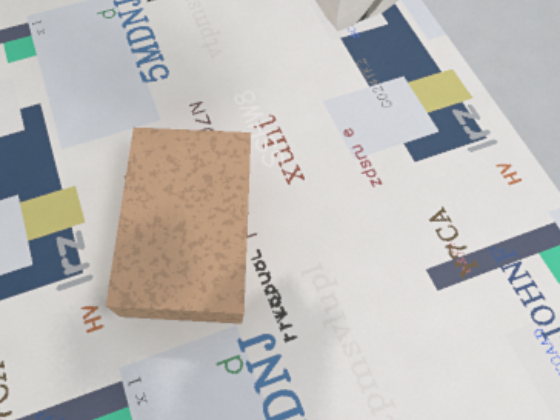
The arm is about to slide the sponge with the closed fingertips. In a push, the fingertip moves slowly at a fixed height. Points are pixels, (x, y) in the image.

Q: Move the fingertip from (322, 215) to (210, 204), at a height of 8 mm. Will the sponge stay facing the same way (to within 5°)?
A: No.
